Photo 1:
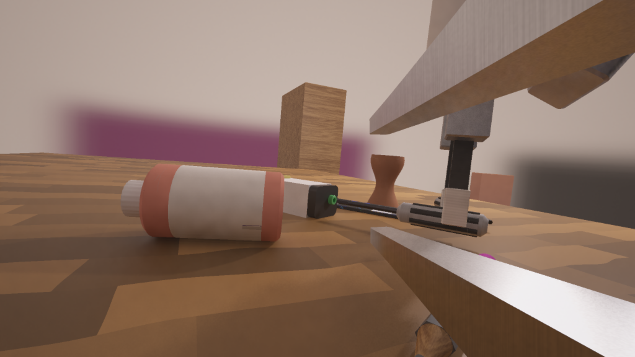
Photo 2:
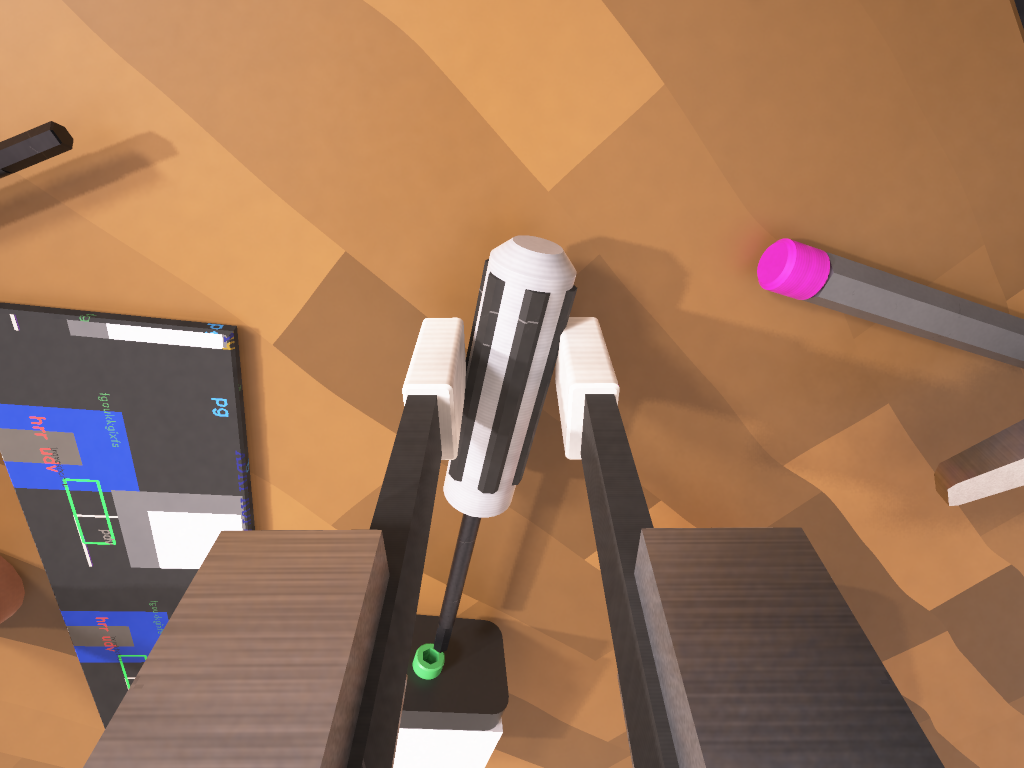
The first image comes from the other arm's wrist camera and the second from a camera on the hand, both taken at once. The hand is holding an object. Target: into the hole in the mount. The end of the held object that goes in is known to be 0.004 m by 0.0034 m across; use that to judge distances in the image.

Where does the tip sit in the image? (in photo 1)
(337,201)
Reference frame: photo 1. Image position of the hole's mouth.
(334,200)
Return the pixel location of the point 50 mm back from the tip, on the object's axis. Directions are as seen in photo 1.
(398,211)
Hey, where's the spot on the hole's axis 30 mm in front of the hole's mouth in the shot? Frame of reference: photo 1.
(366,206)
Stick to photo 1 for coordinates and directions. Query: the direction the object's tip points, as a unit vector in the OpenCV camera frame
[-0.83, -0.11, 0.54]
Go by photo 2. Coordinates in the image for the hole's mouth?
(430,656)
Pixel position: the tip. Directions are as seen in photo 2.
(440,646)
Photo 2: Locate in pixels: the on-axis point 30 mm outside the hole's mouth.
(457,579)
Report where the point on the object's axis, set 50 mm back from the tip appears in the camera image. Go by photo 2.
(475,501)
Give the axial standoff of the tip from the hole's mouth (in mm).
4.6 mm
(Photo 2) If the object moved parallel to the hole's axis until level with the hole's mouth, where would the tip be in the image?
(436,657)
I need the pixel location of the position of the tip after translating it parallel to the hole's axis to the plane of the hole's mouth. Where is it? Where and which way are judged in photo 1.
(333,200)
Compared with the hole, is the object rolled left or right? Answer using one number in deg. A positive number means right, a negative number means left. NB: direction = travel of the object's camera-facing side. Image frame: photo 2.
-6
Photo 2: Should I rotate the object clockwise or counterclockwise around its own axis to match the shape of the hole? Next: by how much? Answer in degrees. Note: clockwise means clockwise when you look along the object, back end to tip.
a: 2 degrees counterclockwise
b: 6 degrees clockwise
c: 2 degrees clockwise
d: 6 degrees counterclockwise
d
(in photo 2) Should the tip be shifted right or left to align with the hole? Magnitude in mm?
Left, 1.5 mm
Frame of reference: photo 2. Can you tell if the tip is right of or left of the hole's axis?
Right
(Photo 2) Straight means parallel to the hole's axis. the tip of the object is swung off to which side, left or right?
right
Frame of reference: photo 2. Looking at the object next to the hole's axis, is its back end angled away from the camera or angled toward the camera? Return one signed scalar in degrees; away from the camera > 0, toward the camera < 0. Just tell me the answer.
-1
